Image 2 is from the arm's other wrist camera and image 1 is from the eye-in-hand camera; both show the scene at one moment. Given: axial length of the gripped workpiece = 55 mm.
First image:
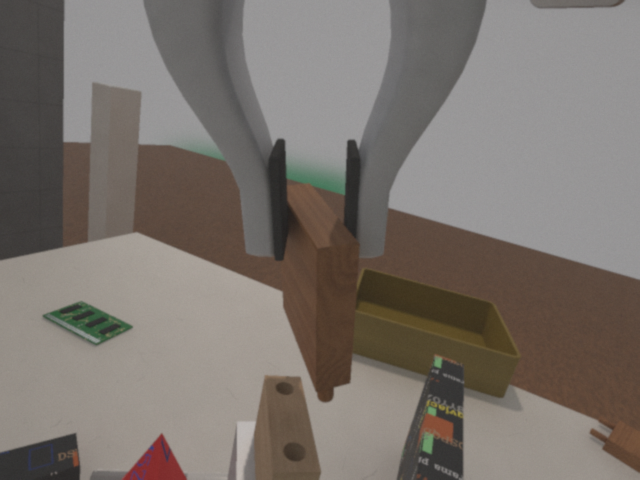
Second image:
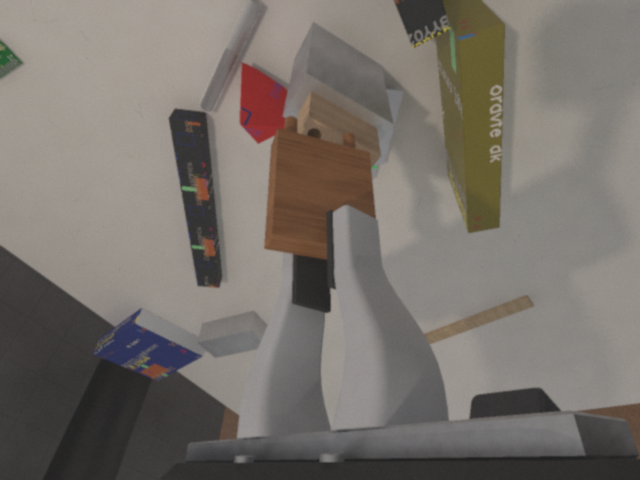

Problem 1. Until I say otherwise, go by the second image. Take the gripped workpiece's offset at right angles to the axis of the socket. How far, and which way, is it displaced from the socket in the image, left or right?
8 mm left

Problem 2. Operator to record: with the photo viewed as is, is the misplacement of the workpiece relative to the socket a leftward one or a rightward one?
Leftward

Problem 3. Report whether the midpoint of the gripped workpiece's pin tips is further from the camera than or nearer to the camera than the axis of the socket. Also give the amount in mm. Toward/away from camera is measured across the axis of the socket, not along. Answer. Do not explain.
nearer, 13 mm

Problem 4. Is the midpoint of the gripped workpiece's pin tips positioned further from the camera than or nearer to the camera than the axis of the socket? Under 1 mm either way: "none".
nearer

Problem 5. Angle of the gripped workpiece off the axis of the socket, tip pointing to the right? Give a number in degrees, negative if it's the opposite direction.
-2

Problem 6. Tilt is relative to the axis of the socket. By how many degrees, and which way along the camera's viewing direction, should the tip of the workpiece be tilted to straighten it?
16° away from the camera

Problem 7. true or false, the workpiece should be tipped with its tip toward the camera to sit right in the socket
false

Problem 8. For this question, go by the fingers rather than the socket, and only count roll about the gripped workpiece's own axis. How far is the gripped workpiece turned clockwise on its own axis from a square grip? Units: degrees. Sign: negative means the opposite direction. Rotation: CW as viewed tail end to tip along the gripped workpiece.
-19

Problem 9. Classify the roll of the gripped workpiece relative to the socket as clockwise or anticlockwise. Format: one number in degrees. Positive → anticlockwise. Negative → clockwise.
9

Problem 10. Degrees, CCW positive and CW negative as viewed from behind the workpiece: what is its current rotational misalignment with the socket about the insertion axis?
9°
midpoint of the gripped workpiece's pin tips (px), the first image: [313, 366]
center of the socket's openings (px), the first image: [289, 416]
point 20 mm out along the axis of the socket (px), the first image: [302, 358]
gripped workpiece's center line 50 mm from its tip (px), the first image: [312, 227]
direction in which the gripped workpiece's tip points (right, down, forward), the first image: [-0.01, 0.87, 0.50]
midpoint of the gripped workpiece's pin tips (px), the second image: [320, 127]
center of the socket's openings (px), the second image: [338, 147]
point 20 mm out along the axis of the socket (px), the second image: [338, 174]
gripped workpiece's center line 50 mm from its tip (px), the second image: [322, 238]
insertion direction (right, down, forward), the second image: [0.03, -0.70, 0.71]
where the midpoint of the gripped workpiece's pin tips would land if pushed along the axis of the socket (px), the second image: [321, 118]
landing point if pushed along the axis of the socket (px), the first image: [308, 386]

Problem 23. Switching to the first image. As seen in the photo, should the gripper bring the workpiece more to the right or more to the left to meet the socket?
It should bring it more to the left.
